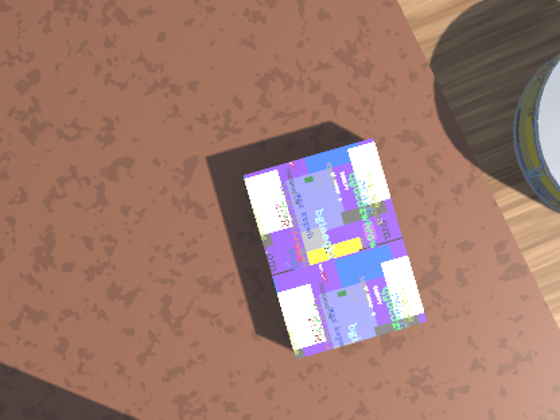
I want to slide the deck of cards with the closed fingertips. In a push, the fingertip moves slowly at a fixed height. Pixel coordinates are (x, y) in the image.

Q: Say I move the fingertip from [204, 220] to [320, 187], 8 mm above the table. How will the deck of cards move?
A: It slides, and turns clockwise by about 40° (seen from above).
